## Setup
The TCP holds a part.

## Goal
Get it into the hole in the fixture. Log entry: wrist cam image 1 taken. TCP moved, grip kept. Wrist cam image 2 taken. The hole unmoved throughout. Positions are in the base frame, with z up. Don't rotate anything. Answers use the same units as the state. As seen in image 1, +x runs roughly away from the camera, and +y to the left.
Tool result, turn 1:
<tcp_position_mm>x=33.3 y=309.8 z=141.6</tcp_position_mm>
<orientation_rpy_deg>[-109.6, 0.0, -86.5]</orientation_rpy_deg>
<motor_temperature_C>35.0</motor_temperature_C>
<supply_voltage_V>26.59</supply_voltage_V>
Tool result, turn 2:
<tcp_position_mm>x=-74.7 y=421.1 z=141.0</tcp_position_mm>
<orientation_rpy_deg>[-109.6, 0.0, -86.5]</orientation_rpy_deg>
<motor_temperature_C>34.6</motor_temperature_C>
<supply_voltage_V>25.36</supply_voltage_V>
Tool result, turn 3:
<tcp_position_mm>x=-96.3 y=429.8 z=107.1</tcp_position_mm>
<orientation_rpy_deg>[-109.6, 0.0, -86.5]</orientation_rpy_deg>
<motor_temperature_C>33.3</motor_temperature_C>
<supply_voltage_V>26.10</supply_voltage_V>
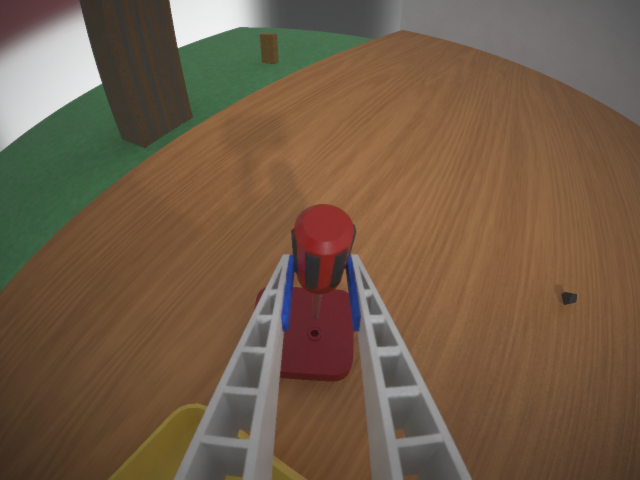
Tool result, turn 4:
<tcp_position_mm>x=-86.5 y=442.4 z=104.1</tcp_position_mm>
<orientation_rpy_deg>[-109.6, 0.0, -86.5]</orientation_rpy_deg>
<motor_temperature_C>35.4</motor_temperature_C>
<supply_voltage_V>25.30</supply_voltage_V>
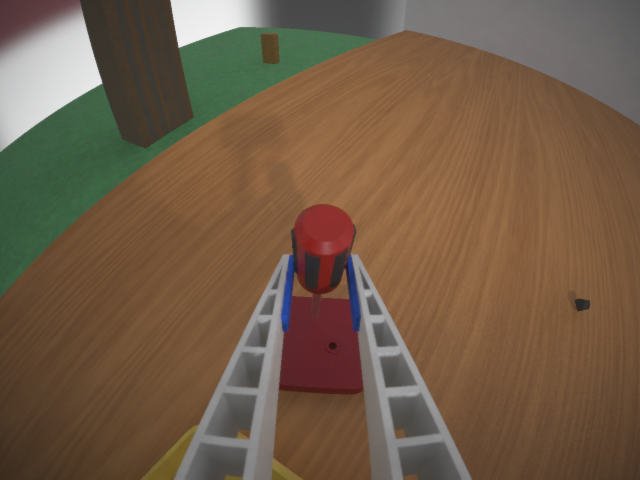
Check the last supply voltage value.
25.30 V
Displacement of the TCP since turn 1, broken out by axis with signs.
x=-119.8 y=132.6 z=-37.5
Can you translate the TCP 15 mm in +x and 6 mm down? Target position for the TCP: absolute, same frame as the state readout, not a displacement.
x=-71.5 y=442.4 z=98.1
